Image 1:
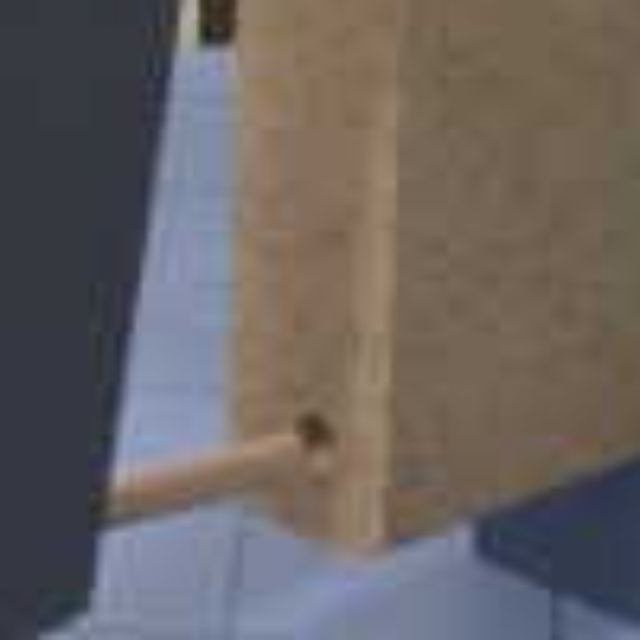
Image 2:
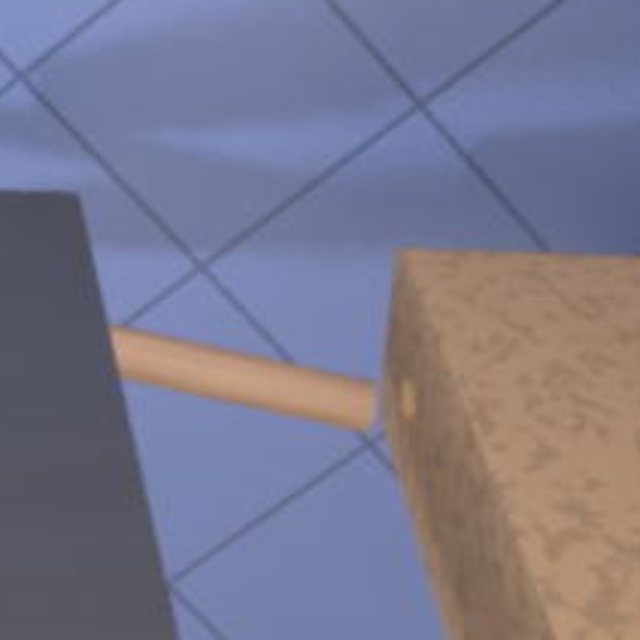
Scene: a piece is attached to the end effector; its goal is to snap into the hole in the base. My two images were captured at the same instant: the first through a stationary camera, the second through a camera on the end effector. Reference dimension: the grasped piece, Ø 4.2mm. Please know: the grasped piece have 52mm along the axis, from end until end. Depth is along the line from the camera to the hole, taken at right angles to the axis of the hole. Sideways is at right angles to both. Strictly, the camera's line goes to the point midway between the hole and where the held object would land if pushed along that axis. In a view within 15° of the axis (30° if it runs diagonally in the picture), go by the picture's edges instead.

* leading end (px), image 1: (294, 457)
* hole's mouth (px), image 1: (315, 440)
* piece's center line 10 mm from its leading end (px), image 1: (189, 484)
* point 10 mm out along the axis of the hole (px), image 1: (227, 473)
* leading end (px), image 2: (368, 406)
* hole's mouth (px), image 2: (408, 401)
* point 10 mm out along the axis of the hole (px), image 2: (289, 397)
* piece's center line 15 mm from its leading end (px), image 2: (196, 368)
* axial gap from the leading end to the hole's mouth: 3 mm
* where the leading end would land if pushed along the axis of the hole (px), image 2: (406, 407)
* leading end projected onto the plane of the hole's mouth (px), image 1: (323, 447)
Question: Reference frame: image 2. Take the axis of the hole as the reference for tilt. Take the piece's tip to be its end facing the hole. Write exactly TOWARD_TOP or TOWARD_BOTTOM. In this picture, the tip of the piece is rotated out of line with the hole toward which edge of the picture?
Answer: TOWARD_BOTTOM
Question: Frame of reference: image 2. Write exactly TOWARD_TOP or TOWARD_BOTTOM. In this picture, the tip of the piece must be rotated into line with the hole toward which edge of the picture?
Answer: TOWARD_TOP
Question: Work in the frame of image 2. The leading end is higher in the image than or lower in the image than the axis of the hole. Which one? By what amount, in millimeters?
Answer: 0 mm
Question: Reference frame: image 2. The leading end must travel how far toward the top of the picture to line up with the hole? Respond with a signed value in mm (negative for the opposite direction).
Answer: 0
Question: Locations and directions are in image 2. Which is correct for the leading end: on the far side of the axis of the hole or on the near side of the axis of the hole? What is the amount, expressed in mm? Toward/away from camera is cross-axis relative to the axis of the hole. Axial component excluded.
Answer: 1 mm to the far side
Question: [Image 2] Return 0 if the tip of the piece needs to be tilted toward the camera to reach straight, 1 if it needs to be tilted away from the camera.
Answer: 0
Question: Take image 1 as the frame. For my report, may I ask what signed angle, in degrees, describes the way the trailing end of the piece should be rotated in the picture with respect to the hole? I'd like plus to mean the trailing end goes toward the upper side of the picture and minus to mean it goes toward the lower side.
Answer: -5°
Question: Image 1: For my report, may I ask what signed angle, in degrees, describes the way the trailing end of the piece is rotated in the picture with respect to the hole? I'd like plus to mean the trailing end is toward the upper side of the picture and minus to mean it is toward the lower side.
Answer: +5°
